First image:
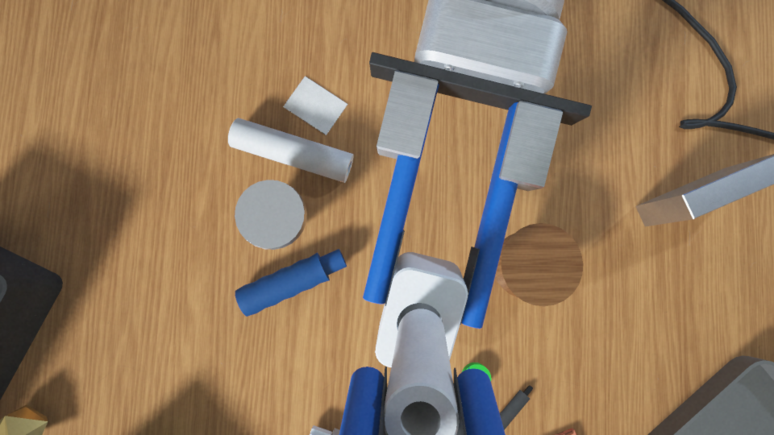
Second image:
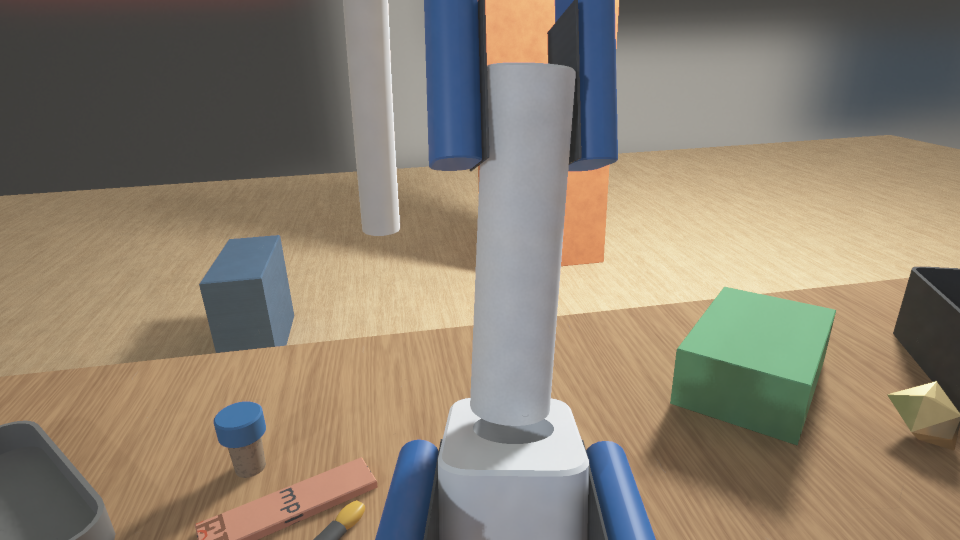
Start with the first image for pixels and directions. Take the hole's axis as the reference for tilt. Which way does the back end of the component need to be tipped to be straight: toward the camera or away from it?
The back end needs to be tipped away from the camera.
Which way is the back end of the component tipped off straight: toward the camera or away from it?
The back end is tipped toward the camera.
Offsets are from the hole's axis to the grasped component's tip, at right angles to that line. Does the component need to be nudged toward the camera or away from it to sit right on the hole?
Toward it
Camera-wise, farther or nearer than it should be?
Farther
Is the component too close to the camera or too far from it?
Too far
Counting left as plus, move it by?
0.6 mm
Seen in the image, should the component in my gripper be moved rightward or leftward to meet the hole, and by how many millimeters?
Leftward, 0.6 mm
